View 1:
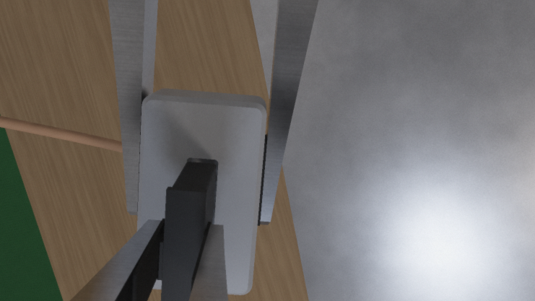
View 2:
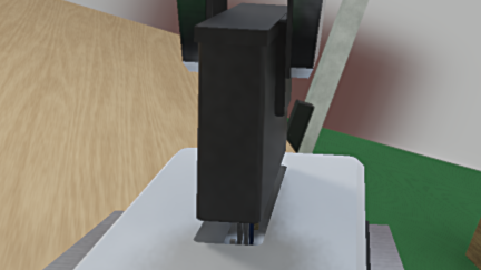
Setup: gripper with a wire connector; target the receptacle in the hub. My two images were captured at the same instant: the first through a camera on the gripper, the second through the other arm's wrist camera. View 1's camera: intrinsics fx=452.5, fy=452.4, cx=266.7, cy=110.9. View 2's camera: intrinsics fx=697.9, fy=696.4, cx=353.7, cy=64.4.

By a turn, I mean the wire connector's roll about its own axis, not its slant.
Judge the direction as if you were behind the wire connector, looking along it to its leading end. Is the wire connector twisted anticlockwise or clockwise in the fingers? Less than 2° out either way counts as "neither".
neither
